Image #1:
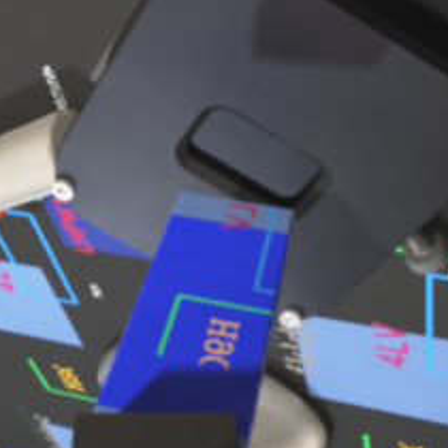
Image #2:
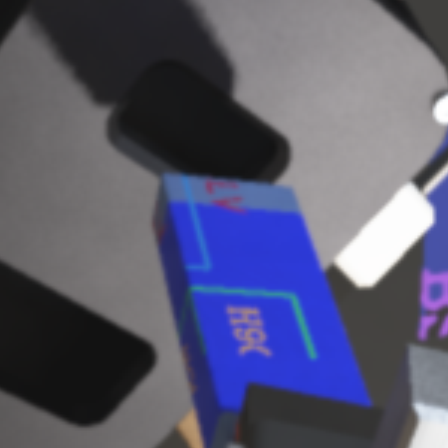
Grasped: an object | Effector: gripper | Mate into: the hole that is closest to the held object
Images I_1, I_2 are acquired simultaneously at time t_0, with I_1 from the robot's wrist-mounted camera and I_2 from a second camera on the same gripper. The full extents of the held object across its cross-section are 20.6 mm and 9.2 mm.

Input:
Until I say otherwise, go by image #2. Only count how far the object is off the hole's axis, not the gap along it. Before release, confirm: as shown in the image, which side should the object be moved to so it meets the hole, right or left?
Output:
Left

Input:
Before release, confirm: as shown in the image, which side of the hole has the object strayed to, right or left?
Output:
Right

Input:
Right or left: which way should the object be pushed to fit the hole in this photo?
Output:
It should be pushed to the left.

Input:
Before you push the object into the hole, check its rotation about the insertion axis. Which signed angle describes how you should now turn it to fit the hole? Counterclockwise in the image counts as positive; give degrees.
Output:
-28°

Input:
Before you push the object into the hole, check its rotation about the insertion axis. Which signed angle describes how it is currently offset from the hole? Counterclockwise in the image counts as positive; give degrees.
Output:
+28°

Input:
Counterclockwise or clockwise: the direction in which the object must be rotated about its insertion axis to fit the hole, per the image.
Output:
clockwise

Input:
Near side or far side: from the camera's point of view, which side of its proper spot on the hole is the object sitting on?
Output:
Far side

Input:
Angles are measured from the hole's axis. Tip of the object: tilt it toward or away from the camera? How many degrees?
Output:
Away, 3°

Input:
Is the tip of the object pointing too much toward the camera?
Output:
Yes

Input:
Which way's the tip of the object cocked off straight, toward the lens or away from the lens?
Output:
Toward
